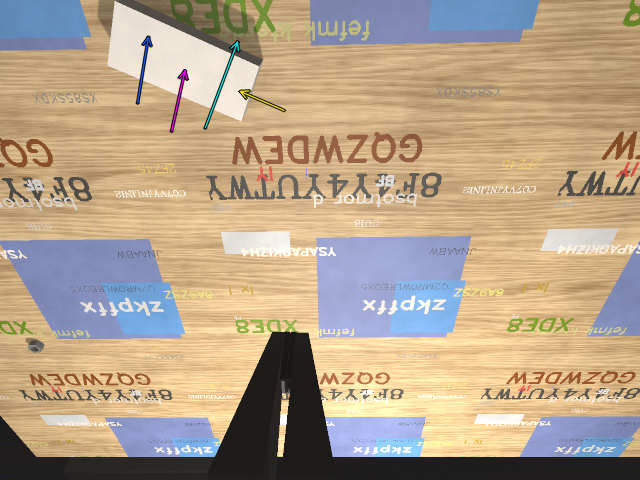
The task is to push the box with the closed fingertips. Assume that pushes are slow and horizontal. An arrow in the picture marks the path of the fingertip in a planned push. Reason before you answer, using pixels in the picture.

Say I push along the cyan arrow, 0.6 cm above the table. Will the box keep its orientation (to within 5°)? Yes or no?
Center of mass: [188, 62]
Path: [205, 128] to [237, 42]
Looking along the push, its line passes 2.4 cm right of the center of mass.
Pushing on the right turns it counterclockwise.
Answer: No
